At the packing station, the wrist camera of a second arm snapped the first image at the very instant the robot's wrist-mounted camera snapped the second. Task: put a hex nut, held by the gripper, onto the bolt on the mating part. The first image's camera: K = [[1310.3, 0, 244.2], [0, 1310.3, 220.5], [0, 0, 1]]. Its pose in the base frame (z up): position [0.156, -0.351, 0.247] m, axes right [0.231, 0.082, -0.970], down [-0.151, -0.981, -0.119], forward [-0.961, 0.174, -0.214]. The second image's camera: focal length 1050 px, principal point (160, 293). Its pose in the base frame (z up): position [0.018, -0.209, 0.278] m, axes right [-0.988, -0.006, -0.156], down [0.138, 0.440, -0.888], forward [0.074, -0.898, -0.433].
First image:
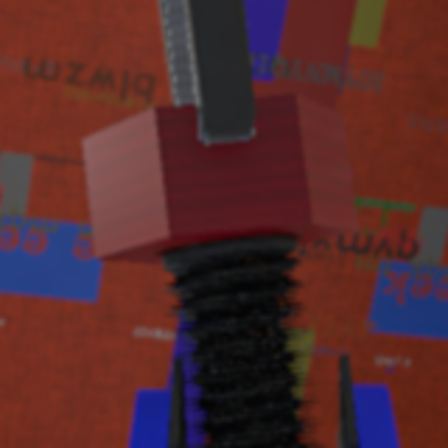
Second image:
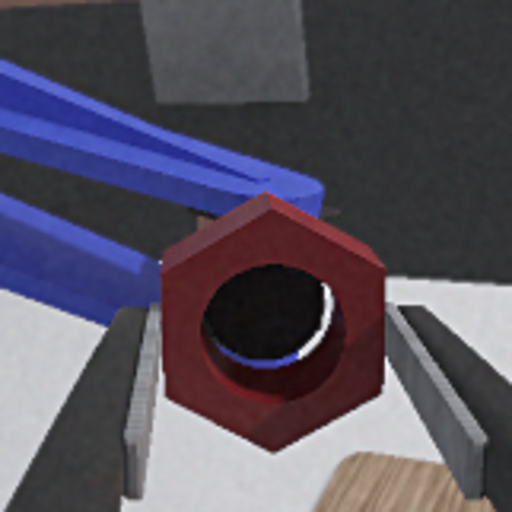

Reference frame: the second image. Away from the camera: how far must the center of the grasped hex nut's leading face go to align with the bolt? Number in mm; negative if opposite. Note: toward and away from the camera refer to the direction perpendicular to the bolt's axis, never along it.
0.0
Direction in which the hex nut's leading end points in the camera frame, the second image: [0.04, -0.24, 0.97]
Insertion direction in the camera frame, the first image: [0.12, 0.98, -0.13]
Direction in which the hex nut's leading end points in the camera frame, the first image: [0.12, 0.98, -0.12]
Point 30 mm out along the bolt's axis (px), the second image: (282, 381)
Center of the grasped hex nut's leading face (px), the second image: (266, 305)
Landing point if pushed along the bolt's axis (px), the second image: (265, 304)
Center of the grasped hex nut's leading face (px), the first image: (229, 245)
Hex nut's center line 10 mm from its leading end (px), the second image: (270, 326)
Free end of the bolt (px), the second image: (265, 305)
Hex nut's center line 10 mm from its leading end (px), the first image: (218, 157)
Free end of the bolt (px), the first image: (229, 247)
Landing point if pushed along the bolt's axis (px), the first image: (229, 247)
